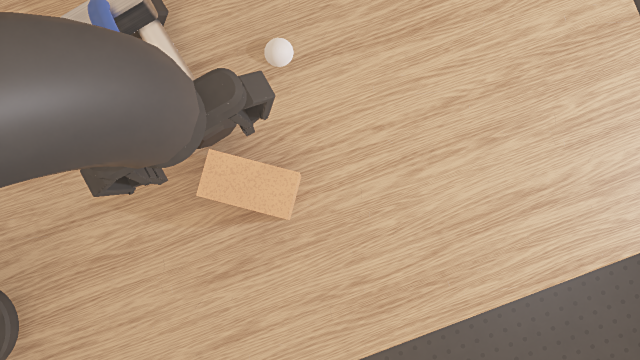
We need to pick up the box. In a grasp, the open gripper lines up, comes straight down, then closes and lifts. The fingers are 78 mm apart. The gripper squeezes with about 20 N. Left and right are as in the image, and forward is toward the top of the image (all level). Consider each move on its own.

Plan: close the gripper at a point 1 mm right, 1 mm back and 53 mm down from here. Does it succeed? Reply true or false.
false

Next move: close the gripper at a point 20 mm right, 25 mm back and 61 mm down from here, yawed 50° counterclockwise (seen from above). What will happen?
It's held firmly, and lifts cleanly.

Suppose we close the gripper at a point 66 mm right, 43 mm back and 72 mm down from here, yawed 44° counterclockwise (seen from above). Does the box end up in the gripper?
Yes

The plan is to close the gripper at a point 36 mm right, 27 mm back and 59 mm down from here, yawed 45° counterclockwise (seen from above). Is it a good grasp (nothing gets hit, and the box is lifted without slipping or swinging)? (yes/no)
yes

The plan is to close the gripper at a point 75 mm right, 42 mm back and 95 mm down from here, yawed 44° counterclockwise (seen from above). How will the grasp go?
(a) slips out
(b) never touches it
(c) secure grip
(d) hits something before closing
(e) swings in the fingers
d

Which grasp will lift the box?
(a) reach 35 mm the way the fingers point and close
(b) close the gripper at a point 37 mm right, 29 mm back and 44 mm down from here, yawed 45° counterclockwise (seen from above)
(b)

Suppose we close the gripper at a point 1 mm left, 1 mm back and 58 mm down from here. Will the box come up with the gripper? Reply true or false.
false

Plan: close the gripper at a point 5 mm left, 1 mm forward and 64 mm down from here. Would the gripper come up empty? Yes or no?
Yes

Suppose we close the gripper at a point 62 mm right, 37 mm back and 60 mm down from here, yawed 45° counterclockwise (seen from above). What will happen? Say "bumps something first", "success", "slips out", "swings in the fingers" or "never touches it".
success

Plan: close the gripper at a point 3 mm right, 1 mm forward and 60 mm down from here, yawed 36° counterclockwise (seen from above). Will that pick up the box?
No

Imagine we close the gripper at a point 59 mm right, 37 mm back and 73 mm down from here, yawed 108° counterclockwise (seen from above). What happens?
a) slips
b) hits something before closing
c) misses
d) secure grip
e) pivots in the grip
b

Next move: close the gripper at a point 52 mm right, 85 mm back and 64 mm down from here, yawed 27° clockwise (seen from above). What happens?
The fingers miss it, and close on air.

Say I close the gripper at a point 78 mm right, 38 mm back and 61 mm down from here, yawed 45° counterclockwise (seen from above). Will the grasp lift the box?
Yes.
